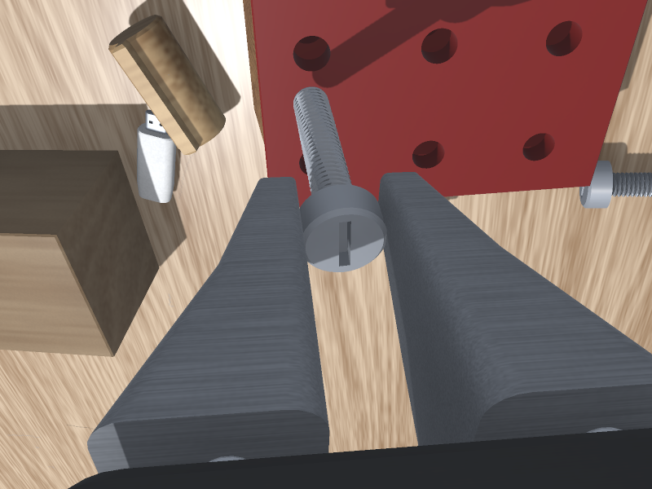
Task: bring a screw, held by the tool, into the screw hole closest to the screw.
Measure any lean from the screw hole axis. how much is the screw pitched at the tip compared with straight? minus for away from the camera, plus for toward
+3°
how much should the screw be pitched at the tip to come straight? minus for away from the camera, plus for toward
-3°
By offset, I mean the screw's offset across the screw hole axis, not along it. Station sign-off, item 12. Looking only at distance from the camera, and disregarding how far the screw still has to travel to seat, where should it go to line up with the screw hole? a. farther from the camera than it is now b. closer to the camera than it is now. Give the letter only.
b
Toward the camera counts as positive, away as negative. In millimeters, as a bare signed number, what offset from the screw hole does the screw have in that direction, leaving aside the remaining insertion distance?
-7.8
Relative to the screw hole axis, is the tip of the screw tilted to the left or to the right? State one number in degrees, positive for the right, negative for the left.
-2
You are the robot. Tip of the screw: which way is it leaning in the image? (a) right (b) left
b
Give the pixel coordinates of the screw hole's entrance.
(311,53)
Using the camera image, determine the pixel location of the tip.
(310,101)
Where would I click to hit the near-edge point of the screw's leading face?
(307,86)
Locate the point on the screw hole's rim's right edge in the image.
(330,50)
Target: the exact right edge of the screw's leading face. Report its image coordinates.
(327,98)
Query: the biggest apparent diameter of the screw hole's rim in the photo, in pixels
37
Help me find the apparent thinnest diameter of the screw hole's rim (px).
35
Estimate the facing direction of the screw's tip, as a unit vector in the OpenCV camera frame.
[-0.14, -0.69, 0.71]
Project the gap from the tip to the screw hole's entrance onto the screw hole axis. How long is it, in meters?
0.0069 m
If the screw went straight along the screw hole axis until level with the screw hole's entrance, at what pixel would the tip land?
(308,87)
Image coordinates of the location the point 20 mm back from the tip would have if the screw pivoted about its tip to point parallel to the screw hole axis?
(318,149)
